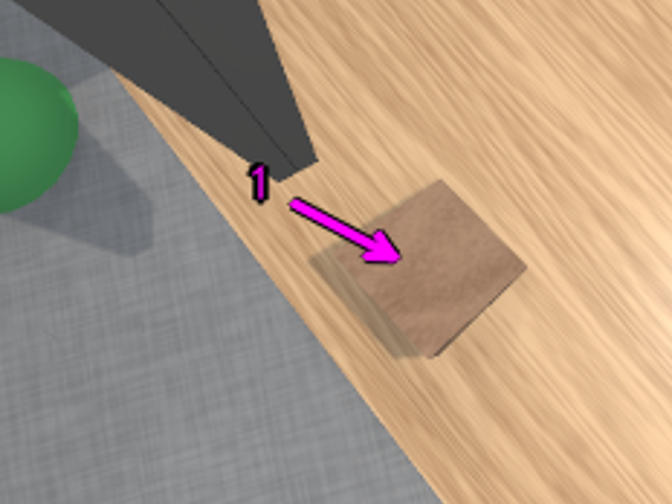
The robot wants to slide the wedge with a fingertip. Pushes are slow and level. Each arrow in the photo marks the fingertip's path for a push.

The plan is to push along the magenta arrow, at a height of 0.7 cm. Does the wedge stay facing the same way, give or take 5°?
Yes
